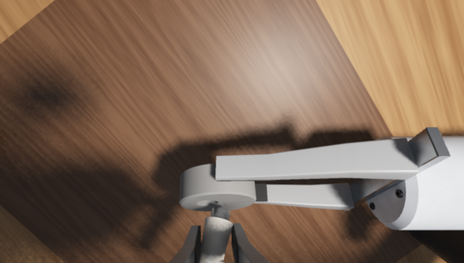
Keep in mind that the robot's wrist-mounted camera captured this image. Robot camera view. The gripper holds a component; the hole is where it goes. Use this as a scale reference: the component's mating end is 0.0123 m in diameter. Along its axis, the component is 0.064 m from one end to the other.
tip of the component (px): [221, 210]
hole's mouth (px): [207, 203]
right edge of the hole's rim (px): [217, 202]
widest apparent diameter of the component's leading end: 18 px
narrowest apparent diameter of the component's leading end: 5 px
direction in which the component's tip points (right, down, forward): [0.19, -0.81, 0.56]
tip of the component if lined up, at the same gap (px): [207, 210]
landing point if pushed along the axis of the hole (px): [221, 203]
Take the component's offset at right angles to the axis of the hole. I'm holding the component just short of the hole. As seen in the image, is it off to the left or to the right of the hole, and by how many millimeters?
To the right, 9 mm
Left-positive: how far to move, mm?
9 mm
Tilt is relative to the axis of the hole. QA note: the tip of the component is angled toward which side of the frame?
Right
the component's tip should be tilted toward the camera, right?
yes
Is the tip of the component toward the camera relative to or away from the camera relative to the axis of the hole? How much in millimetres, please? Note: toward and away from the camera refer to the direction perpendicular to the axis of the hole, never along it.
Unclear from this view: probably between 1 mm away and 13 mm away. I'd look again from closer, or from another side.
